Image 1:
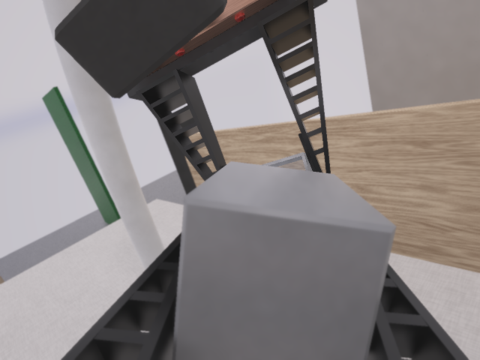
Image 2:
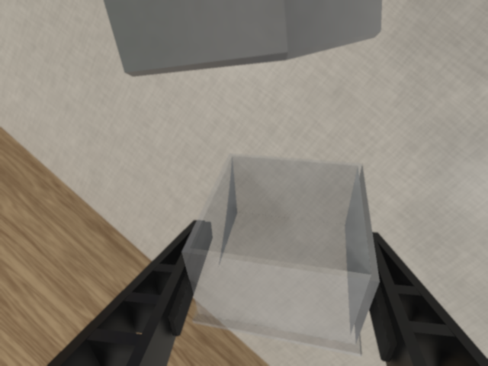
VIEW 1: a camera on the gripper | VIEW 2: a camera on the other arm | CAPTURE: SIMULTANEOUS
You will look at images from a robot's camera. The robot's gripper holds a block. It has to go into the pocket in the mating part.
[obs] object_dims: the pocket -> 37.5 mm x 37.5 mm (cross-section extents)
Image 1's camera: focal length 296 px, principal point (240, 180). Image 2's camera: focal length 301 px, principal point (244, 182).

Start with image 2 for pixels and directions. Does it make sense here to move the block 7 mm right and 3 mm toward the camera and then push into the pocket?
No. Tilt the block's rear end 6 degrees right and 13 degrees toward the camera, pivoting on its tip. Turn it 24 degrees counterclockwise, as seen from its rear end. Then make that move, and guide it straight in.

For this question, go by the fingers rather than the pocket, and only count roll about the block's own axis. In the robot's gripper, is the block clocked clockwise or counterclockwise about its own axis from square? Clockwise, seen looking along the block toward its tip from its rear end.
clockwise
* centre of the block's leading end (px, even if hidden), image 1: (275, 215)
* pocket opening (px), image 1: (274, 204)
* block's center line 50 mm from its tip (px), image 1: (273, 290)
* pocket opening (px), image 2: (285, 201)
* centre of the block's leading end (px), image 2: (256, 56)
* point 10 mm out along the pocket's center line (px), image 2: (286, 168)
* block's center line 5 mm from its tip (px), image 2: (252, 28)
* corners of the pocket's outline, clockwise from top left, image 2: (232, 155), (357, 165), (371, 274), (189, 247)
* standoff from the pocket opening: 34 mm
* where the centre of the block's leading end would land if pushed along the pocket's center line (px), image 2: (259, 192)
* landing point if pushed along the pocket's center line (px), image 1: (289, 205)
